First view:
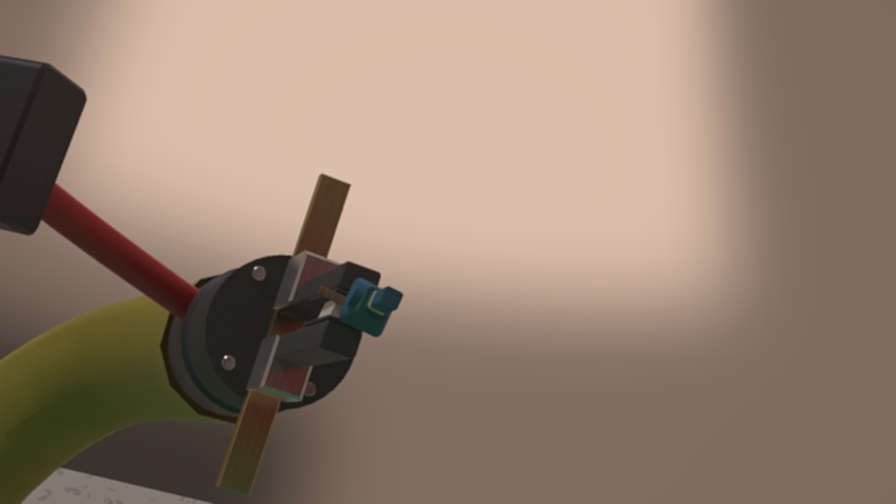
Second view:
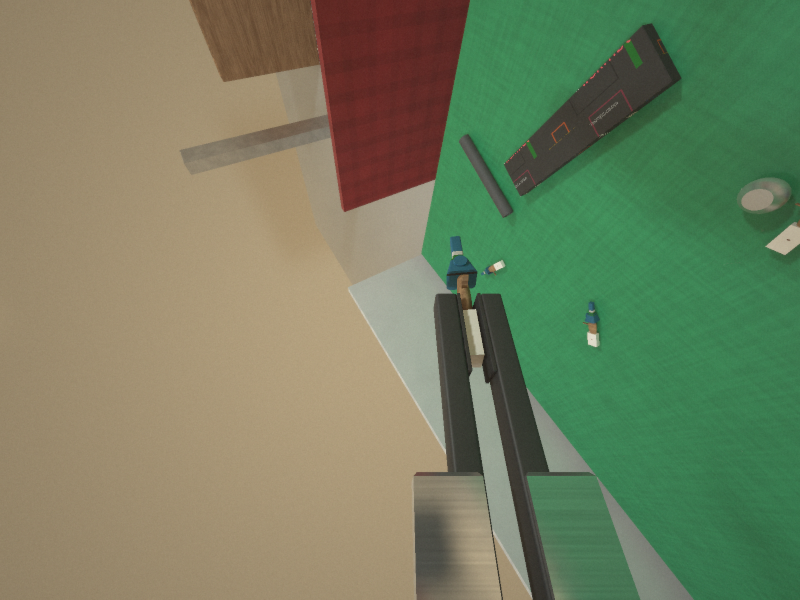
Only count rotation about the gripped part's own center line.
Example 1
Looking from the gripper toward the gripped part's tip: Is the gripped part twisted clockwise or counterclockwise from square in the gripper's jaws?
Counterclockwise
